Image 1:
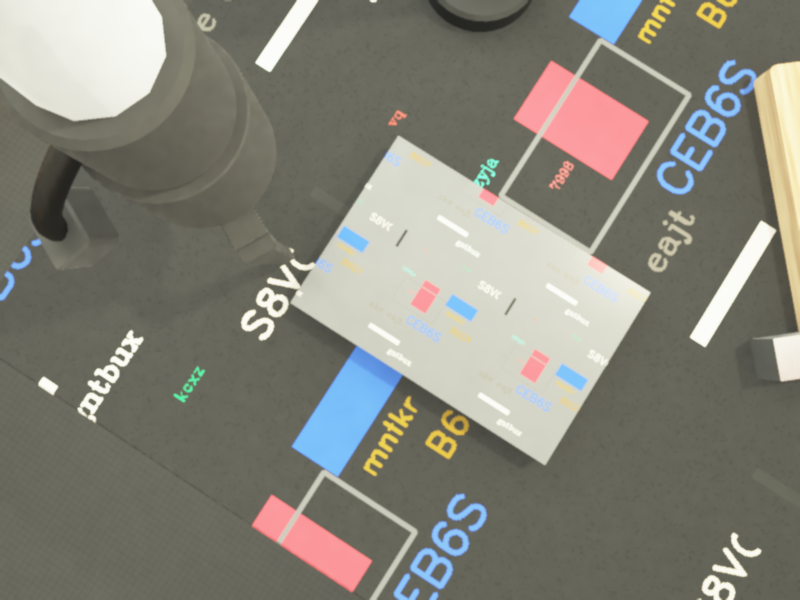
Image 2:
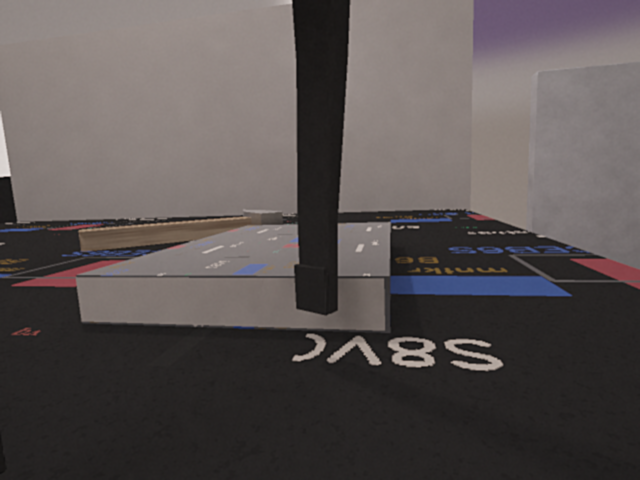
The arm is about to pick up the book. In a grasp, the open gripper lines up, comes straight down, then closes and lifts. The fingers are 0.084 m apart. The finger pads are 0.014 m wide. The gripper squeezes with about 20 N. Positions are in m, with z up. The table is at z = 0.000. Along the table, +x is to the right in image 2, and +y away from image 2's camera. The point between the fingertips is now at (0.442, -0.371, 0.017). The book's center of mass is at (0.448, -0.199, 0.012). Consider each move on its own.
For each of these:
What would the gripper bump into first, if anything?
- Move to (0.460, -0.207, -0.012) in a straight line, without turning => The book
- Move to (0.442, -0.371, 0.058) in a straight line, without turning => Nothing
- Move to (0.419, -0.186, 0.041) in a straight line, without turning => The book
